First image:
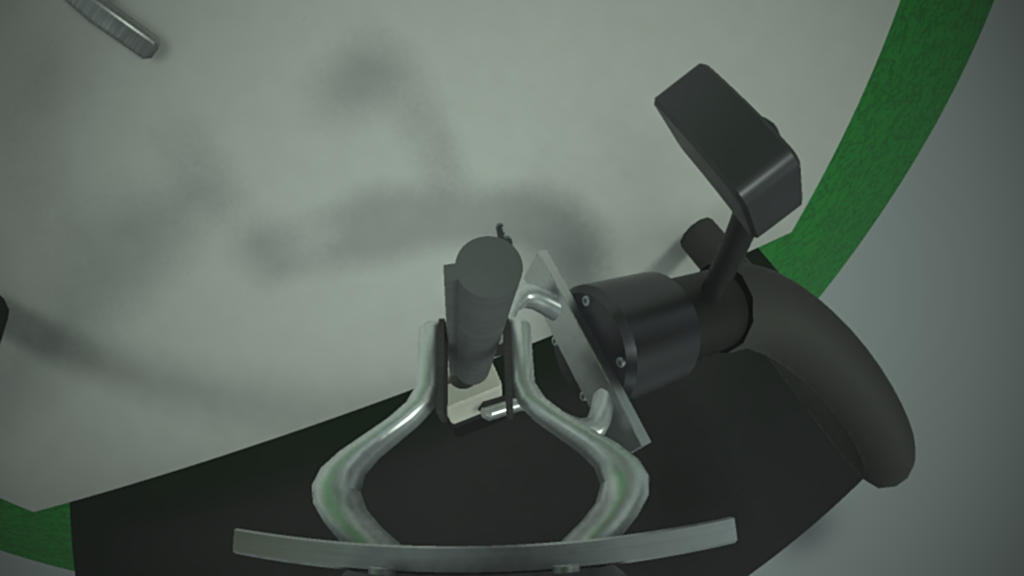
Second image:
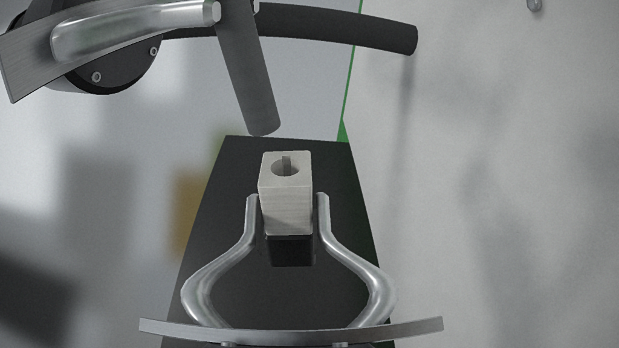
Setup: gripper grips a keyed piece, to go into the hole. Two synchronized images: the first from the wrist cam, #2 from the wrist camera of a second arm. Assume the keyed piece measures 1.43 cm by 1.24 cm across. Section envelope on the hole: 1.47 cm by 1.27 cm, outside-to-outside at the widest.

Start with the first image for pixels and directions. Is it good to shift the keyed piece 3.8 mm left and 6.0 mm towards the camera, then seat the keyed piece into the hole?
No. That move goes the wrong way. Tilt the keyed piece's rear end 5° left and 8° away from the camera, pivoting on its leading end. Twist it 10° counterclockwise, as seen from its rear end. Move the keyed piece 3.8 mm left and 6.0 mm away from the camera. Then guide it straight in.

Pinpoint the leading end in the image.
(472, 367)

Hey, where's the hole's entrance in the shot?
(463, 373)

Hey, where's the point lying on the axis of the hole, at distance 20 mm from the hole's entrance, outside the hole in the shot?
(458, 356)

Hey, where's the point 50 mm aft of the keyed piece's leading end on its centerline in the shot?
(479, 324)

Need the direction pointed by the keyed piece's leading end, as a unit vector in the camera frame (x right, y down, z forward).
[-0.12, 0.38, 0.92]

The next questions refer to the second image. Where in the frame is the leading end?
(264, 126)

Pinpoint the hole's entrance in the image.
(285, 167)

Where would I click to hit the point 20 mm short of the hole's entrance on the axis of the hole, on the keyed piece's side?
(282, 123)

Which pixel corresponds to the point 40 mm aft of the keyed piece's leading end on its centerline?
(233, 19)

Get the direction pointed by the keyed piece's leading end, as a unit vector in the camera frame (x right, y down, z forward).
[0.17, 0.74, 0.65]

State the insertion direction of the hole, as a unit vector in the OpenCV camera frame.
[0.01, 0.79, 0.61]

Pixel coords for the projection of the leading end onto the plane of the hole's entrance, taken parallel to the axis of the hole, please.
(269, 171)

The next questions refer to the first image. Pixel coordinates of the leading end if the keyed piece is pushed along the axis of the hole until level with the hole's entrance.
(476, 385)

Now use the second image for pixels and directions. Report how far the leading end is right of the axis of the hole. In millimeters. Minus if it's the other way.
-6.7
